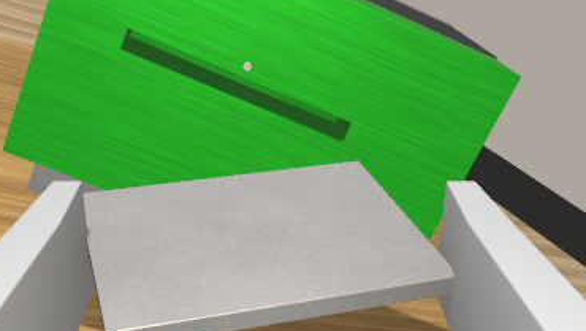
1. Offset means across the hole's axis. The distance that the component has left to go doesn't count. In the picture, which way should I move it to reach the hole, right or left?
right

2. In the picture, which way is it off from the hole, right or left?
left

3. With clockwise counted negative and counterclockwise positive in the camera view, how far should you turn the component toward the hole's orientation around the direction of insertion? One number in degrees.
-23°

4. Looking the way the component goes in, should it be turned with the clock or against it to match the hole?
With it

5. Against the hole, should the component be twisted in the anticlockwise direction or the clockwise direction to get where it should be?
clockwise

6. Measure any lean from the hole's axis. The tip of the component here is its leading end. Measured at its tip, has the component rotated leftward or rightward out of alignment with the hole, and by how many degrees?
Leftward, 15°

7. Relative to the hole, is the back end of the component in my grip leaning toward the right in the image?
Yes

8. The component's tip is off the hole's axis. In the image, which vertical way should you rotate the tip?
Down

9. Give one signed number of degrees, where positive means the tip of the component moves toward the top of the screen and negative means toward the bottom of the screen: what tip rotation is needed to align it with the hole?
-8

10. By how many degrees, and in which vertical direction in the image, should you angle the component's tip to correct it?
8° down

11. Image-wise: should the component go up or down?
Up

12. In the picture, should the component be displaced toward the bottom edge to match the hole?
No

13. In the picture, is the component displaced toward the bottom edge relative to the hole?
Yes
